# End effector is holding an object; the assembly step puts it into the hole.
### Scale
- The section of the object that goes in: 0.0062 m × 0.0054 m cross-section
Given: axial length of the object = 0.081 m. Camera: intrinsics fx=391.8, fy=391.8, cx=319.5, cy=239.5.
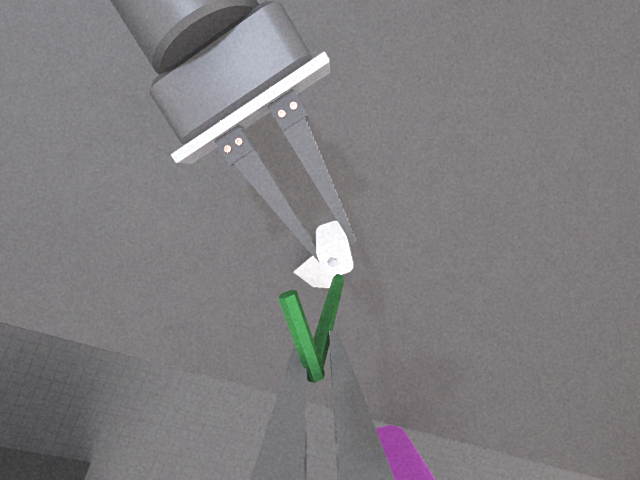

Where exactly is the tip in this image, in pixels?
(338, 278)

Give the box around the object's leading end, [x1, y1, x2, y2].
[333, 273, 344, 284]

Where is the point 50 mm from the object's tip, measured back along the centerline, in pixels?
(325, 327)

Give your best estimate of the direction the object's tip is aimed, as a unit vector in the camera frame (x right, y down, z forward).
[0.15, -0.28, 0.95]

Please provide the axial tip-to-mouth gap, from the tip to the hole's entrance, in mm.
21.3 mm

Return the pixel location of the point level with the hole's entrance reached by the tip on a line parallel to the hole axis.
(336, 260)

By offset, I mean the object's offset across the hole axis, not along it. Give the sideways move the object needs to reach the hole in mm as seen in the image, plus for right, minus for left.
-2.1 mm

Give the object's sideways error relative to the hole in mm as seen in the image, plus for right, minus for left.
+2.1 mm

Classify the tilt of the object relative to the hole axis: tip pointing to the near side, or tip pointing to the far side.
far side

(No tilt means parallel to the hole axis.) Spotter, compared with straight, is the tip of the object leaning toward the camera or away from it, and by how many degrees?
Away from the camera, 7°

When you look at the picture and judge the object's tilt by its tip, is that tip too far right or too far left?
The tip is too far right.

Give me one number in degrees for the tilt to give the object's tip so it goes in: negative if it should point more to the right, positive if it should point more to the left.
+9°
